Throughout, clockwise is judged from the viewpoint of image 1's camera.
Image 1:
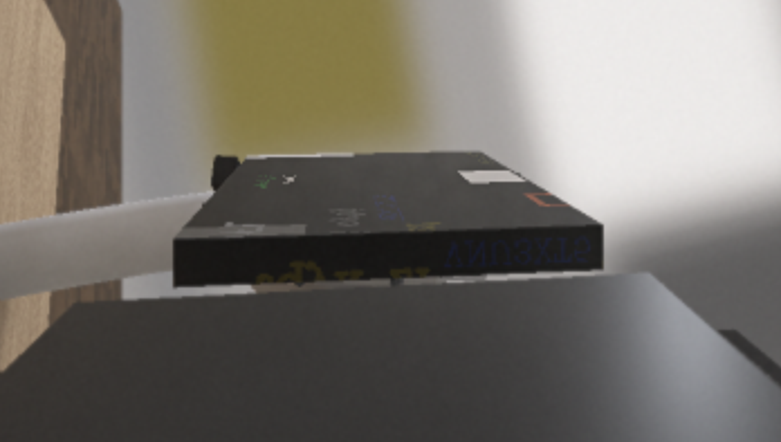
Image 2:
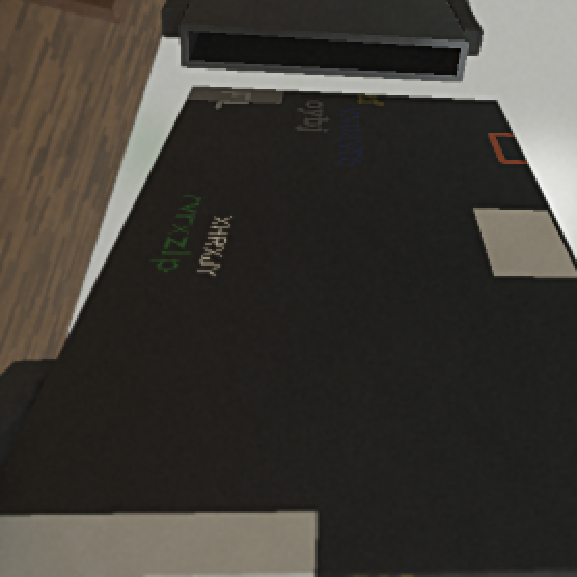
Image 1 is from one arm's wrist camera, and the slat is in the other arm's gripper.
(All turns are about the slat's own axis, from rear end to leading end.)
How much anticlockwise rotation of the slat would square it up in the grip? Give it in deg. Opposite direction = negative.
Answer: -4
